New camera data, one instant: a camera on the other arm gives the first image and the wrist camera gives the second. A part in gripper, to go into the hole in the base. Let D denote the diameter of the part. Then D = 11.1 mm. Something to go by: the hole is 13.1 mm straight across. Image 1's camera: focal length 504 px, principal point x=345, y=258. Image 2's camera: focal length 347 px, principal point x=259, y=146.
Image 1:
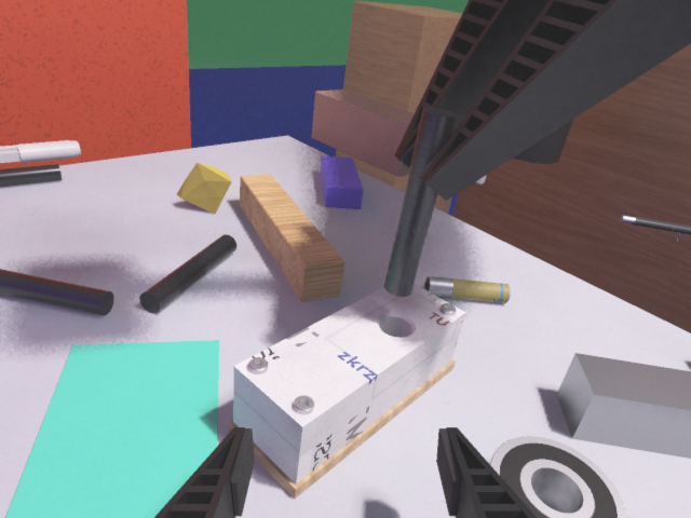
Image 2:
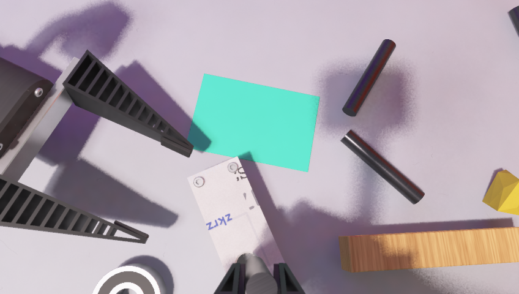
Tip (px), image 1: x=398, y=288
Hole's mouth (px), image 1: x=396, y=324
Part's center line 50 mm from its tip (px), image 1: x=428, y=161
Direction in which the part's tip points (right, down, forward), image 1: [-0.15, 0.86, 0.49]
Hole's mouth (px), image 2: x=247, y=264
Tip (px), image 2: x=254, y=266
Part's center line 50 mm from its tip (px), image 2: x=259, y=281
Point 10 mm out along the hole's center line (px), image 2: x=248, y=266
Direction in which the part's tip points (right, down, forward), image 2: [-0.05, 0.22, 0.97]
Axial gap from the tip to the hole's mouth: 14.7 mm
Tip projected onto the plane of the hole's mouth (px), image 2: x=253, y=264
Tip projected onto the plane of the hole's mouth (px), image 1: x=391, y=319
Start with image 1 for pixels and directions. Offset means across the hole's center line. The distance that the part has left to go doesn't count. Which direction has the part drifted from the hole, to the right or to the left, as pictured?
It has drifted to the left.
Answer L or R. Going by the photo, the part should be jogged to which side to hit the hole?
R
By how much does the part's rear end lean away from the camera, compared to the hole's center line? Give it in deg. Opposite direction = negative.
1
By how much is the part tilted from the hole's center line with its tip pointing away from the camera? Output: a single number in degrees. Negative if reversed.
-1
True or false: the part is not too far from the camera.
False
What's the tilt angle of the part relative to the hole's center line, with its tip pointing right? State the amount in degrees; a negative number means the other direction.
-1
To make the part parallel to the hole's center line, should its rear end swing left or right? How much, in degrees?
Left, 1°
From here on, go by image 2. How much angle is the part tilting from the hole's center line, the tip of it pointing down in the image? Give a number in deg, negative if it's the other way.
-1
